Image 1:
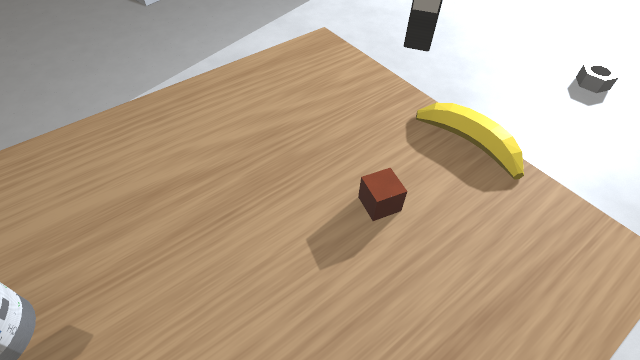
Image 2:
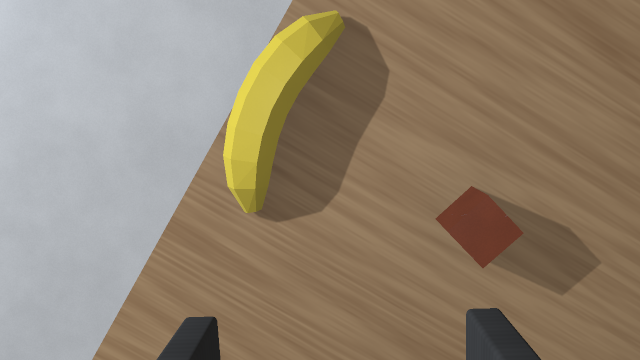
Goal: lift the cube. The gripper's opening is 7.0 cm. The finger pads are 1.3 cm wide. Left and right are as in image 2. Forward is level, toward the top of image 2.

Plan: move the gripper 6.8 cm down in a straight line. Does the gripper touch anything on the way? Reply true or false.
false
